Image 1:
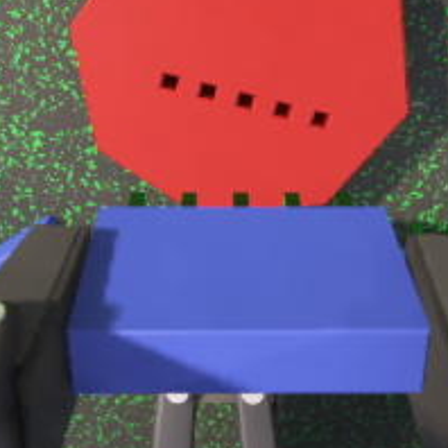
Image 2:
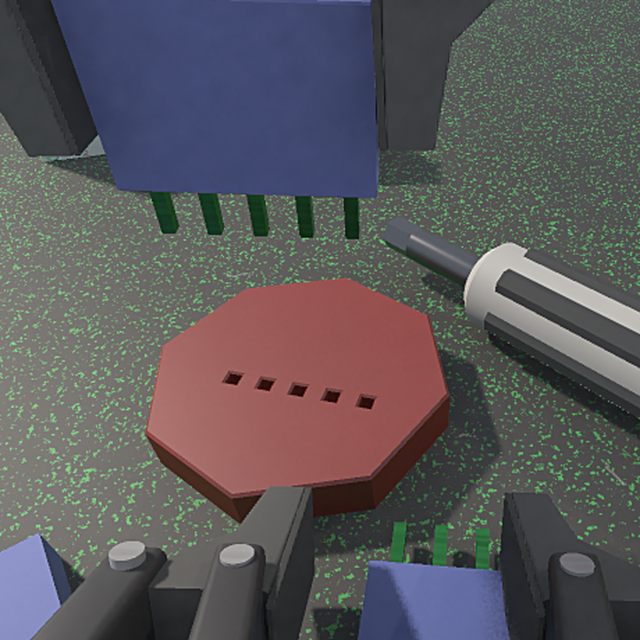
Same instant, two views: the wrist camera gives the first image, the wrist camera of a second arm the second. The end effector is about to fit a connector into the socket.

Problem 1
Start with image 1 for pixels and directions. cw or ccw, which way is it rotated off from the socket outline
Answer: ccw

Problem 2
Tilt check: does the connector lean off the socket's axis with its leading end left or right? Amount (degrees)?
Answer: left, 3 degrees

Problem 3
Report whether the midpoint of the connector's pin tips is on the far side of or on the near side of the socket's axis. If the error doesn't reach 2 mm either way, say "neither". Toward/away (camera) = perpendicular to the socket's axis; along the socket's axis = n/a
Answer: neither

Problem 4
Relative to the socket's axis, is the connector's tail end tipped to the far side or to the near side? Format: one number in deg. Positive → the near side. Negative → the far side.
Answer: -1
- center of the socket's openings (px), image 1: (245,102)
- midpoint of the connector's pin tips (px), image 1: (240,199)
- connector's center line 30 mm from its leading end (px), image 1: (247,321)
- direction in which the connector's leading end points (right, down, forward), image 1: [-0.03, -0.36, 0.93]
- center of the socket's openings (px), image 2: (298,389)
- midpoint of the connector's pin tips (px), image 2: (261,232)
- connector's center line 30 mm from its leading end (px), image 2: (230,48)
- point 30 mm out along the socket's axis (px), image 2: (273,282)
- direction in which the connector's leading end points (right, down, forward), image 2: [-0.02, 0.68, 0.73]
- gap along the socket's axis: 40.8 mm
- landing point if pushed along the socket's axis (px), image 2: (298,389)
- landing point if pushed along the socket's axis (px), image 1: (245,101)

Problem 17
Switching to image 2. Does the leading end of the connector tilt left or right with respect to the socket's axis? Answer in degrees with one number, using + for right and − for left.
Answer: -3

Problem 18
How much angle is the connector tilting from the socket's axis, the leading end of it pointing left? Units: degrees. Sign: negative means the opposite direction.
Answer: +3
